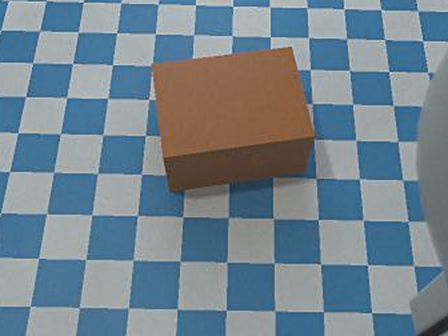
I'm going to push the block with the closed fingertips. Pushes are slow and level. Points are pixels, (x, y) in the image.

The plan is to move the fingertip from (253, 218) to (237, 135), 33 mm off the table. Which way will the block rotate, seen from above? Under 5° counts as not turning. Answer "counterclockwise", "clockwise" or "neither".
neither
